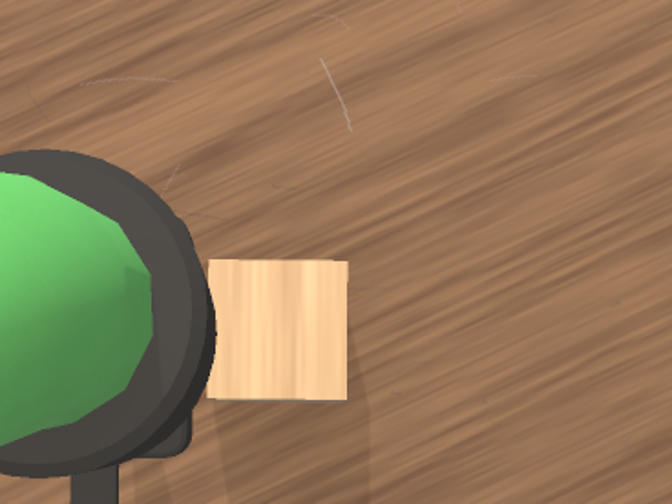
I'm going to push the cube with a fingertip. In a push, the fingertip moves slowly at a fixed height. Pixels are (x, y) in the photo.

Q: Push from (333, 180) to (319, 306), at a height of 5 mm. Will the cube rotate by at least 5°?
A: Yes.
